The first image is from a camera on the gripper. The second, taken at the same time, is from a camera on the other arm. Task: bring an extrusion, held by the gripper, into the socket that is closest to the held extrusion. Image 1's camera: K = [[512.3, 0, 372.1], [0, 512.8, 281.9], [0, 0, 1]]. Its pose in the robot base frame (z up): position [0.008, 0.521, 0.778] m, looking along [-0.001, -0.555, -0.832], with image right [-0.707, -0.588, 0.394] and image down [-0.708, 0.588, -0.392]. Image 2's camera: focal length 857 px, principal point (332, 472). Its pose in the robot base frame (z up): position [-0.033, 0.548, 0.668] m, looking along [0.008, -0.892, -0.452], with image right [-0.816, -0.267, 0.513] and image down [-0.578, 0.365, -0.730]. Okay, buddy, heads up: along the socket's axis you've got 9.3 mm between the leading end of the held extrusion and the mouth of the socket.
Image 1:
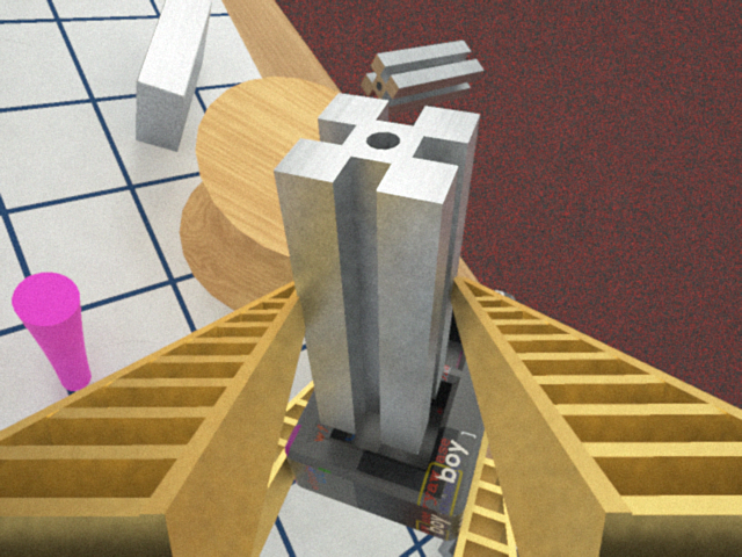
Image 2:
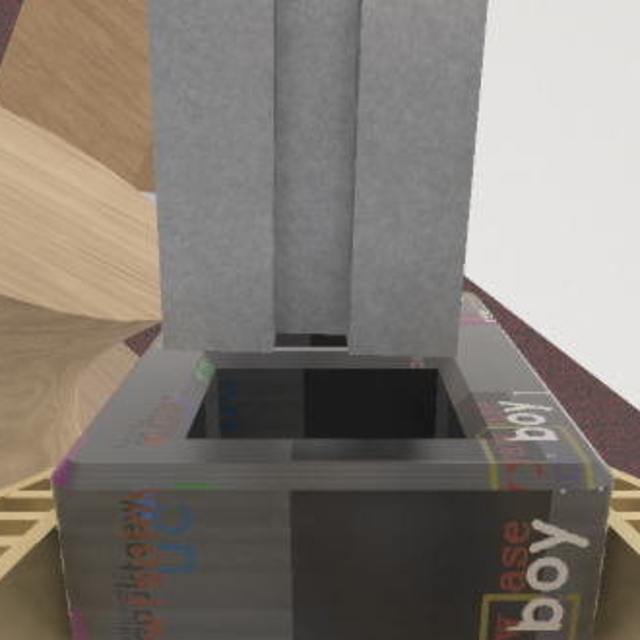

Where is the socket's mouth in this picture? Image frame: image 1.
(393, 406)
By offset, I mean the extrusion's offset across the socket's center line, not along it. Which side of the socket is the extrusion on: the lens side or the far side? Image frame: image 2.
the lens side
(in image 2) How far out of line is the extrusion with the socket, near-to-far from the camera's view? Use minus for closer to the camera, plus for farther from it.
-2.6 mm
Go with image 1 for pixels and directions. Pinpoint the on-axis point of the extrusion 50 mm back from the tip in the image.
(383, 284)
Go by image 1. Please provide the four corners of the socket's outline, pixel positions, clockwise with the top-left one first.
(365, 355), (453, 380), (426, 466), (328, 434)
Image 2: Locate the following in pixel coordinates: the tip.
(311, 320)
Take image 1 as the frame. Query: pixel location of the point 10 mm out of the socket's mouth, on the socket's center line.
(392, 389)
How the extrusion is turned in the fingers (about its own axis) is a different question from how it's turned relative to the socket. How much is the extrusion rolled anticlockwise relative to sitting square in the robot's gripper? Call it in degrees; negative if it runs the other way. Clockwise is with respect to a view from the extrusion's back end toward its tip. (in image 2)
-19
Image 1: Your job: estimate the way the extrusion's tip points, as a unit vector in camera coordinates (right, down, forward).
[0.02, 0.69, 0.72]
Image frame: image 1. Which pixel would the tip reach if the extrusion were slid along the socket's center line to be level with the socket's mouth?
(385, 411)
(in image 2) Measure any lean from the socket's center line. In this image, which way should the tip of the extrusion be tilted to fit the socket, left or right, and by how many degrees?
Right, 2 degrees
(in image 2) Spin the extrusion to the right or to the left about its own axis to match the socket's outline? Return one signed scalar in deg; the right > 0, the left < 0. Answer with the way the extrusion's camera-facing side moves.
-1
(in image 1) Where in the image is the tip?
(384, 395)
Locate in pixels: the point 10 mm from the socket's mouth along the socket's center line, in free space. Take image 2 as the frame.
(326, 309)
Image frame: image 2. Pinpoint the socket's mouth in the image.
(326, 388)
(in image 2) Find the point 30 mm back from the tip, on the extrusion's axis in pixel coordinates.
(317, 36)
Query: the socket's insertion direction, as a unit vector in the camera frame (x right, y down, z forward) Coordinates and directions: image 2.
[0.00, 0.92, 0.39]
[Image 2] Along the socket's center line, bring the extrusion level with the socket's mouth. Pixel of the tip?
(312, 394)
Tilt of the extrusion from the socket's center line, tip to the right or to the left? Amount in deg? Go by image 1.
Left, 2°
